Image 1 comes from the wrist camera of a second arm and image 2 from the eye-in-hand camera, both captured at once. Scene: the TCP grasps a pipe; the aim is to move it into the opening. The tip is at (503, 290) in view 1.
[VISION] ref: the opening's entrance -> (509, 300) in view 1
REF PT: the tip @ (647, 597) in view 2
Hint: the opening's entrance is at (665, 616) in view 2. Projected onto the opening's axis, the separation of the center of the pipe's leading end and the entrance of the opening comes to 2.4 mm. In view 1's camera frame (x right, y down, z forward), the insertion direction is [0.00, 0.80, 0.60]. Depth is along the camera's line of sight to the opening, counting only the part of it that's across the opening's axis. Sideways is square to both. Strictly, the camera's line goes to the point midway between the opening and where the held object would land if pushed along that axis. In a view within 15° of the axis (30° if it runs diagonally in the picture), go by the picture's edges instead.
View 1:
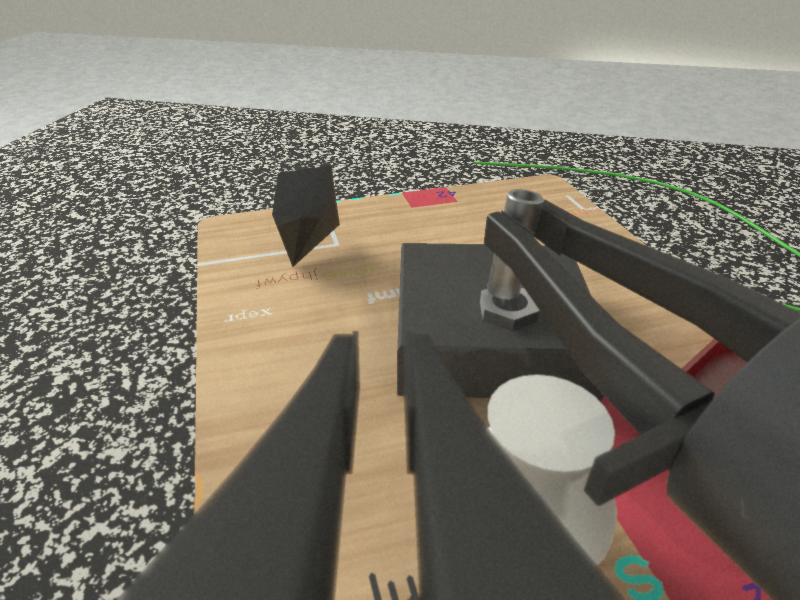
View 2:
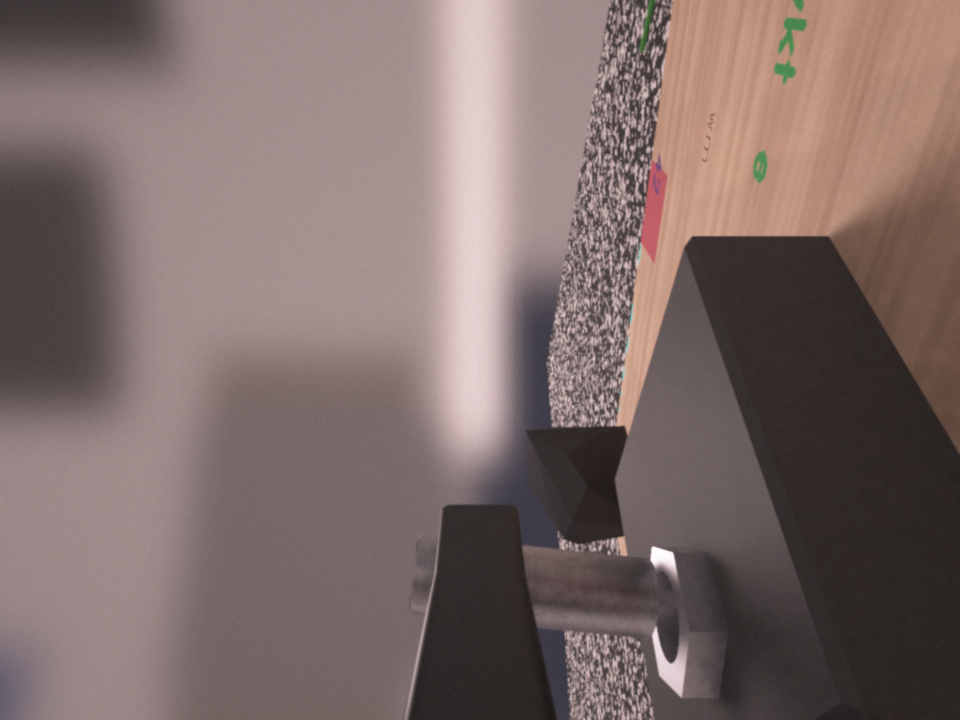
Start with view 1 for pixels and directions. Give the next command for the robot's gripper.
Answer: Tilt the pipe's back end 4° left and 5° toward the camera, pivoting on its tip. Shift the pipe 4 mm right and 4 mm toward the camera. Then slide it straight in.
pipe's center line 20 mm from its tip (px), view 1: (511, 254)
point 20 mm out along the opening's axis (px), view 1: (515, 265)
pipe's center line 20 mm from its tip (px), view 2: (552, 587)
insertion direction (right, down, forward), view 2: [1.00, 0.00, 0.00]
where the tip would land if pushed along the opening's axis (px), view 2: (658, 597)
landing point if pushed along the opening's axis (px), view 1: (502, 294)
